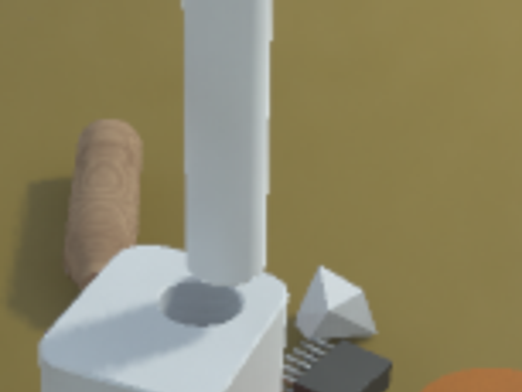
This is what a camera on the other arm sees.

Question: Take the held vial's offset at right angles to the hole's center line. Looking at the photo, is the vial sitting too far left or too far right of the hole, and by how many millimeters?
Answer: Too far right, 4.9 mm

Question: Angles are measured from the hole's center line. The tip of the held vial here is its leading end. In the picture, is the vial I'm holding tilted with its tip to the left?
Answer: No

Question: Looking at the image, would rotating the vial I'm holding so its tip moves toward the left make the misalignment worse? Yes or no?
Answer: No

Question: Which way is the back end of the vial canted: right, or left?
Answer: It's canted left.
